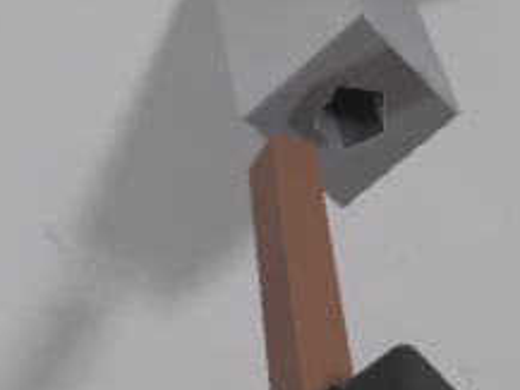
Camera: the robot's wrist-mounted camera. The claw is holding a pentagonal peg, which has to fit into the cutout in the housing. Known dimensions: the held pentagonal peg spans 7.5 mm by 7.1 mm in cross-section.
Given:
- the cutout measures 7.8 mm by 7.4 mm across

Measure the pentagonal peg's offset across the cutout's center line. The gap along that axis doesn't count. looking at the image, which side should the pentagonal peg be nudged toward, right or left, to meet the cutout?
right

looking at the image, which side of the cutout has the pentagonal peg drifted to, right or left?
left

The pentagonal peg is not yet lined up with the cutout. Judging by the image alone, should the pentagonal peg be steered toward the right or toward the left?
Toward the right

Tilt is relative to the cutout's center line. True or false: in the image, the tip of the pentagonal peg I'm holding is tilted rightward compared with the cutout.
True

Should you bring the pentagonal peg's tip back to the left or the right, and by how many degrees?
The left, 3°

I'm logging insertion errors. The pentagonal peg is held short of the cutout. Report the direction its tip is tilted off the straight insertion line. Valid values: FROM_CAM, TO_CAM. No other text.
FROM_CAM

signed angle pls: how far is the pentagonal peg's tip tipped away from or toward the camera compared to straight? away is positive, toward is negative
+3°
